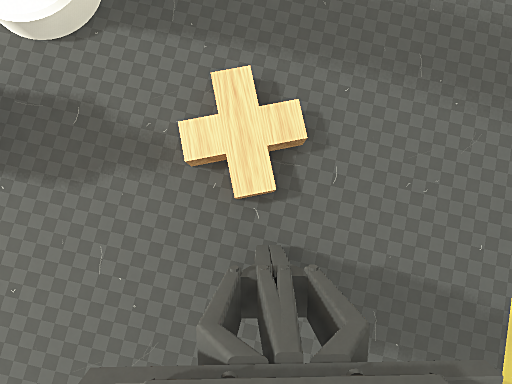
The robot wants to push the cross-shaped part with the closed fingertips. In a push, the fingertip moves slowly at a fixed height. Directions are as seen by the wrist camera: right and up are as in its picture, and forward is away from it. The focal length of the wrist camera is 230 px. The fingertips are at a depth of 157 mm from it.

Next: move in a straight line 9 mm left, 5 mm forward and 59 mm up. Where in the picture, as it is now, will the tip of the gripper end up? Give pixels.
[255, 175]

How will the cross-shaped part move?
It slides along with almost no turn.

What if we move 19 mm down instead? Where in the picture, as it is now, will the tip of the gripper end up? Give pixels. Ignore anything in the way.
[268, 289]

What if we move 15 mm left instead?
[246, 261]
